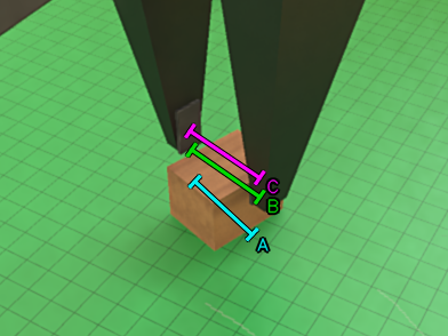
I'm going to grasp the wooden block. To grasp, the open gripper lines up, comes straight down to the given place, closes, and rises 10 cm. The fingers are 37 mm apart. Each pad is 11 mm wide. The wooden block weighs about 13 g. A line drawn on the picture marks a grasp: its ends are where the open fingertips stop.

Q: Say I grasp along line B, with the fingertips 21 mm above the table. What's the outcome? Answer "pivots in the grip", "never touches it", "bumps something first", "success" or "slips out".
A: success
